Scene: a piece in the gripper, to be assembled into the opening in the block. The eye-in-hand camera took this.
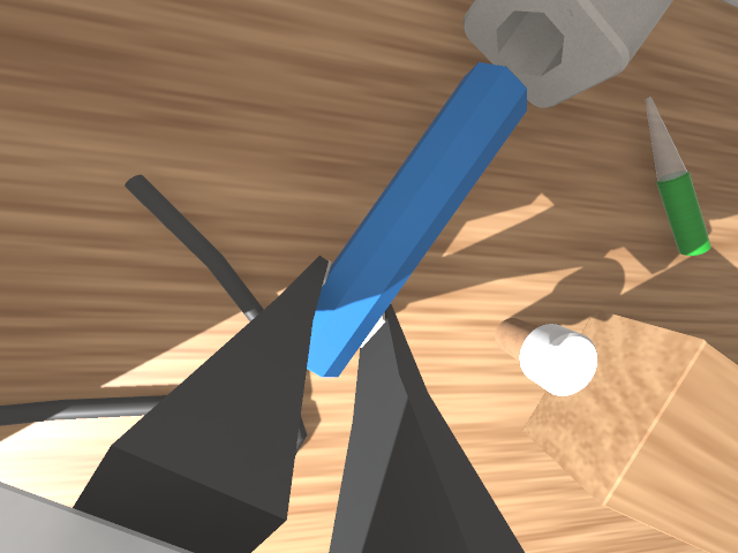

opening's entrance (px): (528, 46)
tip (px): (496, 91)
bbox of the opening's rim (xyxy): [496, 11, 563, 76]
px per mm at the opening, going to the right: 3.2
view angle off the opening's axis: 48.8°
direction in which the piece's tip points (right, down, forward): [0.58, -0.82, -0.01]
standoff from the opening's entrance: 17.2 mm
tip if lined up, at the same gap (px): (496, 91)
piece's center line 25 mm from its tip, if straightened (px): (449, 157)
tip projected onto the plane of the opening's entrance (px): (528, 46)
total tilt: 0.0°
